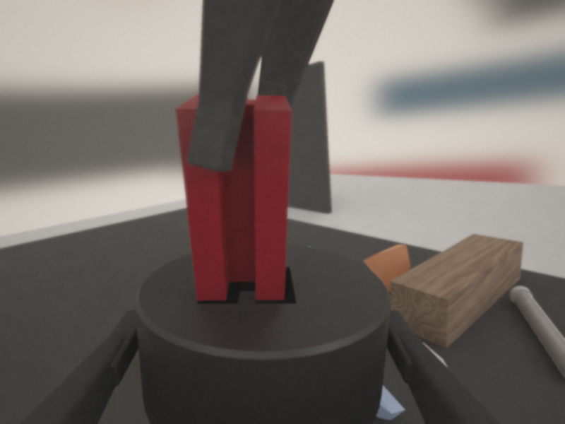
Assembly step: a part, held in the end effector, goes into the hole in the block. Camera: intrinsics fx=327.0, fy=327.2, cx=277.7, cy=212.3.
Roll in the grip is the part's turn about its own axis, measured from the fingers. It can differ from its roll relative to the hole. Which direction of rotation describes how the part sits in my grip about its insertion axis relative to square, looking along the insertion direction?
Counterclockwise

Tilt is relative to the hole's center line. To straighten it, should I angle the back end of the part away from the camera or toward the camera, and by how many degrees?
Away from the camera, 14 degrees

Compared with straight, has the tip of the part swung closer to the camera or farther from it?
farther

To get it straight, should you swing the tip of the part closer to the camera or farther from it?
closer

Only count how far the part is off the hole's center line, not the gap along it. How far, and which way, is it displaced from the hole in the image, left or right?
1.9 mm left

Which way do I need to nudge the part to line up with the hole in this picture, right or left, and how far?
Right, 1.9 mm

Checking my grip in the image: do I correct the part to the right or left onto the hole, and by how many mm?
Right, 1.9 mm
